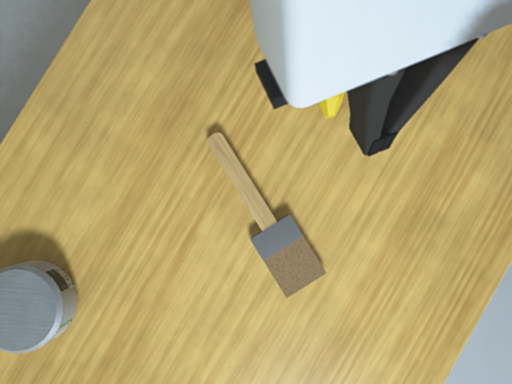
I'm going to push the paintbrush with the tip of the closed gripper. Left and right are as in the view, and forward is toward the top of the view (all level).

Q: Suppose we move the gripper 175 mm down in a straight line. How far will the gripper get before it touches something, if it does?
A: About 164 mm
